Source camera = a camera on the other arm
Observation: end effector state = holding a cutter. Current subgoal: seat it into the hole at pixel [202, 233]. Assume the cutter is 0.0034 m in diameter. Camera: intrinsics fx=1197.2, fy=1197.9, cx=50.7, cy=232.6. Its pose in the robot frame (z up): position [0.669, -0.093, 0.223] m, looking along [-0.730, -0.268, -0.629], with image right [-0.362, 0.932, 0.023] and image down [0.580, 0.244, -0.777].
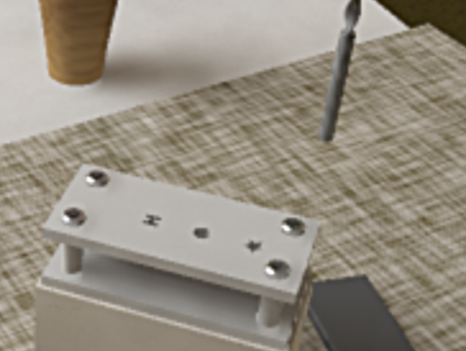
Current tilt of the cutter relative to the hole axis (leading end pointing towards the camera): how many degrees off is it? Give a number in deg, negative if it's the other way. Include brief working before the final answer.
Leading end at (325, 139)
30 mm back along its center line: (352, 12)
If it were straight, that would be at (349, 20)
The difference has a component of 9.6 px away from the camera
At about 2.25 px/mm, that's 9.6 / 2.25 = 4.3 mm
Its upper end leans asin(4.3 / 30) = 8° that way, so its leading end points towards the camera
=> 8
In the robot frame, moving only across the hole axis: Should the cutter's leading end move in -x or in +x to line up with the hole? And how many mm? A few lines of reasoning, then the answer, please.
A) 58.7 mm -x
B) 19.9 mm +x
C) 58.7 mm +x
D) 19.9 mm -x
Move right ≈ -23.6 mm, along [-0.14, 0.99, 0.00]
Move away from the camera ≈ -16.8 mm, along [-0.99, -0.14, 0.00]
x: -23.6 × -0.14 + -16.8 × -0.99 = 19.9 mm
=> B
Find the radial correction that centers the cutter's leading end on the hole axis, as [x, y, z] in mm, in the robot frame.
[19.9, -21.1, 0.0]
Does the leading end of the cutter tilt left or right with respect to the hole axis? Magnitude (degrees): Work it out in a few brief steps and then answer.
Leading end at (325, 139)
30 mm back along its center line: (352, 12)
If it were straight, that would be at (349, 20)
The difference has a component of 2.5 px right
At about 4.87 px/mm, that's 2.5 / 4.87 = 0.5 mm
Its upper end leans asin(0.5 / 30) = 1° that way, so its leading end points left
=> left, 1°
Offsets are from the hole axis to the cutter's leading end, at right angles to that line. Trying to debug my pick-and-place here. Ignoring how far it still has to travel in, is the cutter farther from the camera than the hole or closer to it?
Farther
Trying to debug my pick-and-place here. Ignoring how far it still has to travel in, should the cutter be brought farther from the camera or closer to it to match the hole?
Closer
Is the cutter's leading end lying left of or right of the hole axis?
right
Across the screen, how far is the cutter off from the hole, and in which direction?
23.6 mm to the right
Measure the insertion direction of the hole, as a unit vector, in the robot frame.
[0.00, 0.00, -1.00]
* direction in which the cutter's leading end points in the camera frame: [-0.07, 0.85, 0.52]
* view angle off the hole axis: 52°
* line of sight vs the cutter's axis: 65°
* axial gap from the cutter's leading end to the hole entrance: 18.9 mm
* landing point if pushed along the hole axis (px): (312, 205)
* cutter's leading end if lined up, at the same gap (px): (211, 165)
